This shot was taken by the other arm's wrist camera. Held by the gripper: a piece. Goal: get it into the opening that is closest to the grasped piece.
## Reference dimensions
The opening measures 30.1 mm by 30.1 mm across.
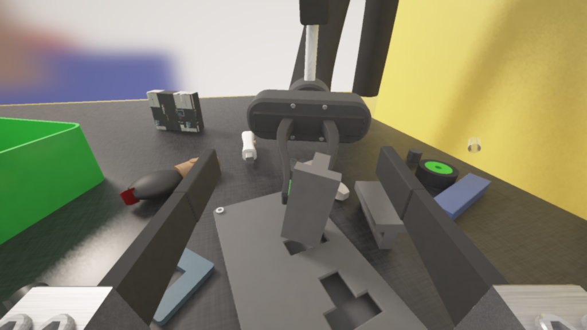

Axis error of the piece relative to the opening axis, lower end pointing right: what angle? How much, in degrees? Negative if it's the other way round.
-8
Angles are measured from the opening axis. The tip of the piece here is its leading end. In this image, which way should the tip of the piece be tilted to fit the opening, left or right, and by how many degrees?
Right, 8 degrees
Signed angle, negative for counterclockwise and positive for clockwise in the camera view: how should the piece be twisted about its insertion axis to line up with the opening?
-40°
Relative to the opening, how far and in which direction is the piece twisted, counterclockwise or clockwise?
It's twisted 40° clockwise.
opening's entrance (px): x=300, y=232
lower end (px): x=302, y=228
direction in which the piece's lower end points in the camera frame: [-0.16, 0.84, 0.52]
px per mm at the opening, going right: 1.3
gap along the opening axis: 6.6 mm
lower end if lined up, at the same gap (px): x=301, y=226
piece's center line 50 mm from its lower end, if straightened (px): x=306, y=169
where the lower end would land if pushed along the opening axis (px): x=302, y=234
